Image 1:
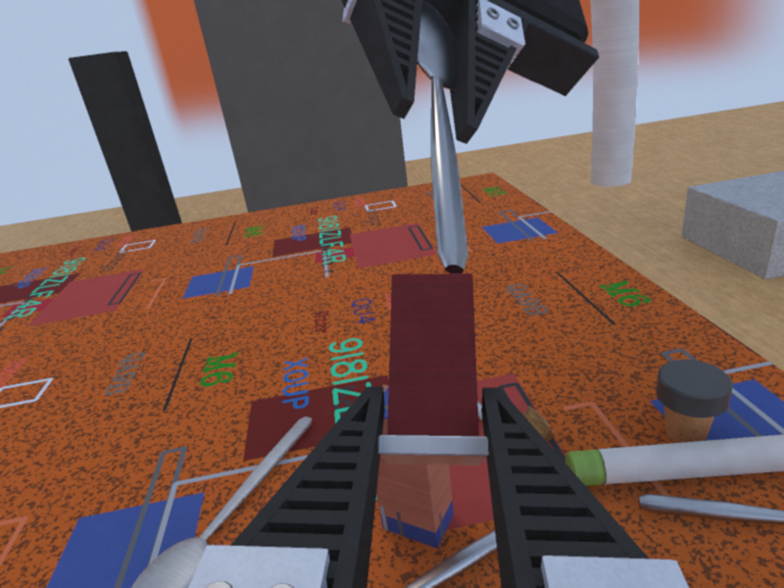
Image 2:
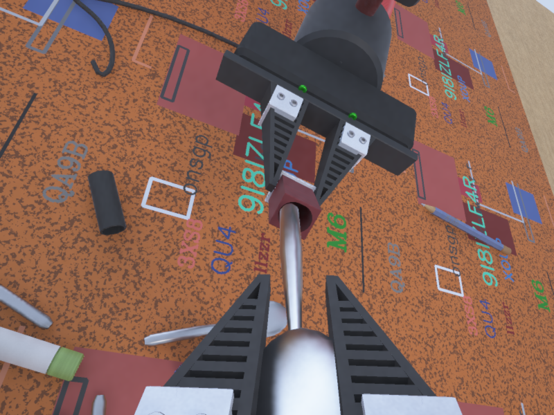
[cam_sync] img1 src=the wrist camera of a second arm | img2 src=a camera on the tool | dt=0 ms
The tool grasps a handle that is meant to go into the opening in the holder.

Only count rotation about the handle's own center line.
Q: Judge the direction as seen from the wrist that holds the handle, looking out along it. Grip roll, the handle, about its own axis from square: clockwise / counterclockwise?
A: counterclockwise
